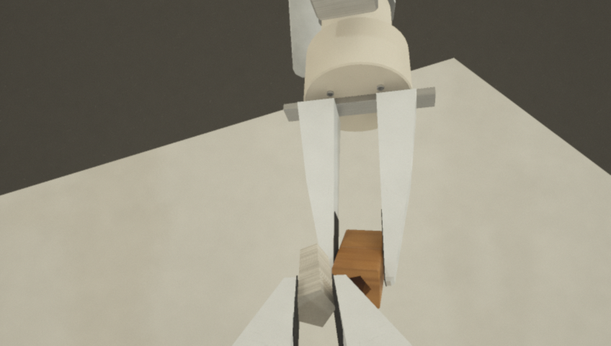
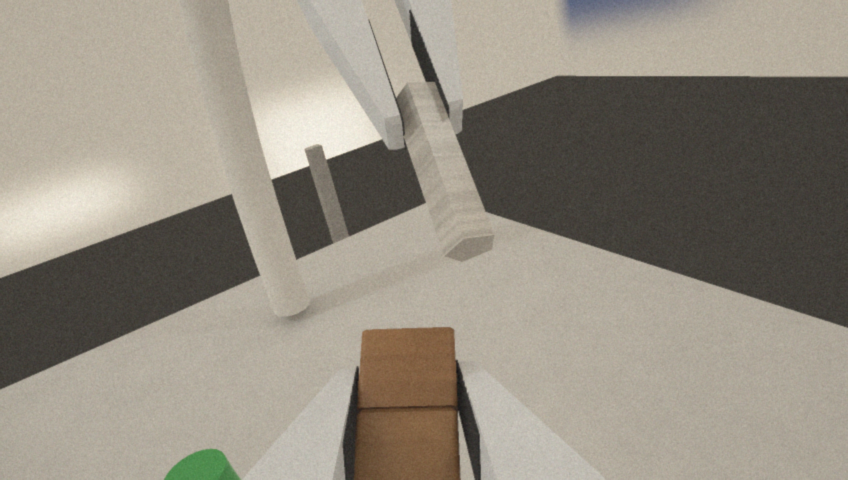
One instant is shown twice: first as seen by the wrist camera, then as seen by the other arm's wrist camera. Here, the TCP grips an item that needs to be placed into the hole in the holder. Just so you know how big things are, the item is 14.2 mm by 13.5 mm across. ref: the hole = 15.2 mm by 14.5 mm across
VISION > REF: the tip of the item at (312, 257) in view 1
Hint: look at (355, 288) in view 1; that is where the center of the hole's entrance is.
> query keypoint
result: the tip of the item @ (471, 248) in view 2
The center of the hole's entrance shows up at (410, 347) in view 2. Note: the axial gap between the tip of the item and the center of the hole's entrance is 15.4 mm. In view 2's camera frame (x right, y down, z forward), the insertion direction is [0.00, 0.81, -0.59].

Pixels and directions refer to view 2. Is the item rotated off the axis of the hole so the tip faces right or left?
right
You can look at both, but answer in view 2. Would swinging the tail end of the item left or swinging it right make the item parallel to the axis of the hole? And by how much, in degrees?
right, 15.4°
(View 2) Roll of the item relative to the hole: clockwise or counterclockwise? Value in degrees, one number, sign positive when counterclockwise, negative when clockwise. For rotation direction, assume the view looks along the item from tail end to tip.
0.0
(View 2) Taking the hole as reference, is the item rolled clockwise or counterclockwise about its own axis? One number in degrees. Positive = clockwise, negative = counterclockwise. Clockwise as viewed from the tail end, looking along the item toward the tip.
0.0
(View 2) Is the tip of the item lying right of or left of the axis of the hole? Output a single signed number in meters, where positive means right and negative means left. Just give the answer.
+0.017
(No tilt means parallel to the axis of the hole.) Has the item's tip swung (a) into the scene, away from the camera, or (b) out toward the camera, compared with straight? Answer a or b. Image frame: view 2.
a
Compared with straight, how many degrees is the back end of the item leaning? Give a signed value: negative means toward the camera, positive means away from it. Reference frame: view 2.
-10.0°
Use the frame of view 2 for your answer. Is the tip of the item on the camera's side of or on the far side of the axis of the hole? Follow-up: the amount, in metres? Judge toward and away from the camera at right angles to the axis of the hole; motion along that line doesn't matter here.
camera's side, 0.026 m
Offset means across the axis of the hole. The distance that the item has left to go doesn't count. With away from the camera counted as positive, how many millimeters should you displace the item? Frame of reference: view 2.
26 mm
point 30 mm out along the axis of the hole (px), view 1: (346, 325)
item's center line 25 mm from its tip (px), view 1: (313, 277)
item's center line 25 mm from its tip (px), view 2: (443, 172)
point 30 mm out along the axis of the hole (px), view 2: (411, 261)
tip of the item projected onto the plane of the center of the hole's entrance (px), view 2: (474, 299)
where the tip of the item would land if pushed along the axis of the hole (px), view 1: (320, 242)
